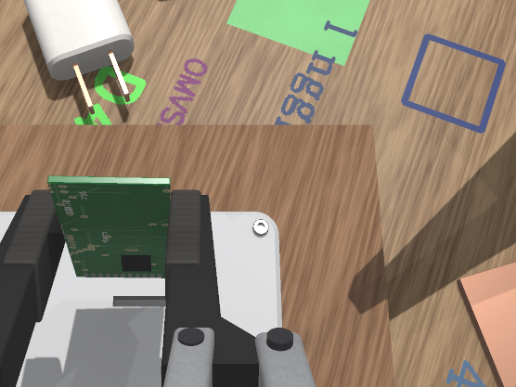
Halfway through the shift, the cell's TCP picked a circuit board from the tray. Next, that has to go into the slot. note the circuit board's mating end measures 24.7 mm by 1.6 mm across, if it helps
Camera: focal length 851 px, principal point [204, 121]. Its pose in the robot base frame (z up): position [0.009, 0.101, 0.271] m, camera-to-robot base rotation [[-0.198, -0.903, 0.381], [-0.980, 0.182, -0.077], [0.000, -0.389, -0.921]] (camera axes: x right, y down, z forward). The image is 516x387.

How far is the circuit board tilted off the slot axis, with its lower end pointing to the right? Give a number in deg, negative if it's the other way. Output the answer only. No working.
-3
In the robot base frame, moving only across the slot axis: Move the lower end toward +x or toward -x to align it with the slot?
-x
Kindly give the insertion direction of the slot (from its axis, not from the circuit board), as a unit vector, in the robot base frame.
[0.00, 0.00, -1.00]
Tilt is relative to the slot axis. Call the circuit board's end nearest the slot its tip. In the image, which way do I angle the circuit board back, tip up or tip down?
Tip up
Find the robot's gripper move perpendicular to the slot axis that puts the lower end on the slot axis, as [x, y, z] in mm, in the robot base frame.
[-6.4, -8.4, 0.0]
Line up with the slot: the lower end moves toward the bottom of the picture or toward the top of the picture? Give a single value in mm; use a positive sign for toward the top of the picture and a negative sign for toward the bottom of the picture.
-4.6
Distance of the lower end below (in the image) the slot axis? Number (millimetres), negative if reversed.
-4.6
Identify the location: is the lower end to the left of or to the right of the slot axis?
Left
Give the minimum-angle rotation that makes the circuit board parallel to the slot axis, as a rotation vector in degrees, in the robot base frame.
[-3, -2, 0]
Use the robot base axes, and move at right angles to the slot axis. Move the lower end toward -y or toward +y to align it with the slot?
-y
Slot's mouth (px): [158, 301]
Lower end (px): [122, 275]
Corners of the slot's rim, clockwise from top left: [113, 295], [204, 295], [204, 306], [112, 306]
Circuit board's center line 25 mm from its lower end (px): [118, 247]
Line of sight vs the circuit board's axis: 16°
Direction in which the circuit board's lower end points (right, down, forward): [-0.05, 0.44, 0.90]
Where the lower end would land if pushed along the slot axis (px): [126, 285]
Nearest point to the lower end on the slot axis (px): [156, 291]
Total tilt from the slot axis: 4°
